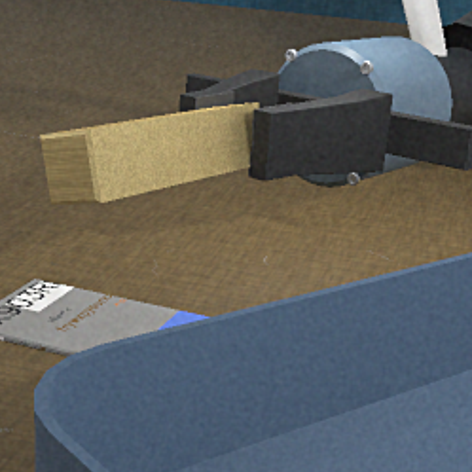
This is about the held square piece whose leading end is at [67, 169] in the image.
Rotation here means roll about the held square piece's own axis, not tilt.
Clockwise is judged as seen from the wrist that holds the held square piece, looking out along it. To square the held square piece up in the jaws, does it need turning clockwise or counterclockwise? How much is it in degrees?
15 degrees counterclockwise
